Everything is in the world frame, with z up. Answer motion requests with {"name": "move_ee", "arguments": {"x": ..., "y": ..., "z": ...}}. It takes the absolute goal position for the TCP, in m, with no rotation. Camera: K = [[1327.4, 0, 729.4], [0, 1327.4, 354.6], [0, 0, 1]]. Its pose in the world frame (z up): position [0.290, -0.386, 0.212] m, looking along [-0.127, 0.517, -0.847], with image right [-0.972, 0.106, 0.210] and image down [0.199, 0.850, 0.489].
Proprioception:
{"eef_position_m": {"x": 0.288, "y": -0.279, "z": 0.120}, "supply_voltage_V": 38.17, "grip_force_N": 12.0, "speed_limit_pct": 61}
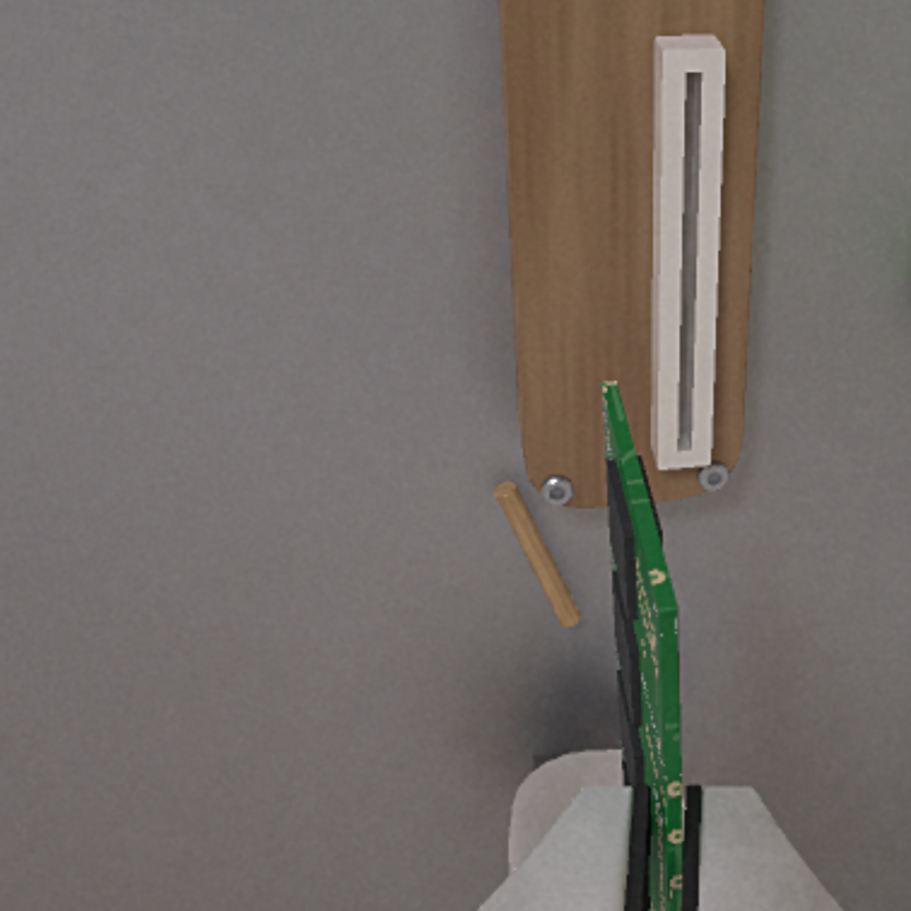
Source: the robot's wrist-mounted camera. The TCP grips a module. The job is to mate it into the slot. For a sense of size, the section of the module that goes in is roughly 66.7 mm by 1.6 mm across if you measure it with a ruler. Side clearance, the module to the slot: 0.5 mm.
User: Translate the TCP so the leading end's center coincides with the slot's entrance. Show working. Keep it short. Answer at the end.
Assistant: Now at {"x": 0.288, "y": -0.279, "z": 0.120}
Move by {"x": -0.022, "y": -0.007, "z": -0.070}
x: 0.288 - 0.022 = 0.266
y: -0.279 - 0.007 = -0.286
z: 0.120 - 0.070 = 0.050
Answer: {"name": "move_ee", "arguments": {"x": 0.266, "y": -0.286, "z": 0.050}}
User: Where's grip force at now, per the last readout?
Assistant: 12.0 N
